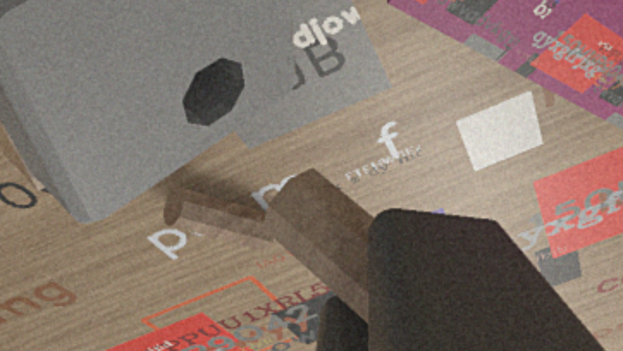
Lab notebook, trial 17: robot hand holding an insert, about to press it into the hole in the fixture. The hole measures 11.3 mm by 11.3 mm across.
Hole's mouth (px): [214, 92]
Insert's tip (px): [294, 202]
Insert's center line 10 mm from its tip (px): [349, 249]
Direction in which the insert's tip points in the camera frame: [-0.70, -0.60, 0.39]
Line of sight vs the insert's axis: 63 degrees
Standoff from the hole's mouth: 27 mm
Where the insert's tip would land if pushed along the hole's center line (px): [166, 93]
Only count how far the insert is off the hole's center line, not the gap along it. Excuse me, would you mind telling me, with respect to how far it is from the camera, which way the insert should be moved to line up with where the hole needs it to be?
Farther from the camera
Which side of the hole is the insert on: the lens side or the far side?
the lens side
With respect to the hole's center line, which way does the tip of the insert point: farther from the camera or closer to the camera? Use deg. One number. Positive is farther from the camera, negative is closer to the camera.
-1
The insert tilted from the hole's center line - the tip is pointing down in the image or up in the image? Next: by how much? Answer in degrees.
0 degrees
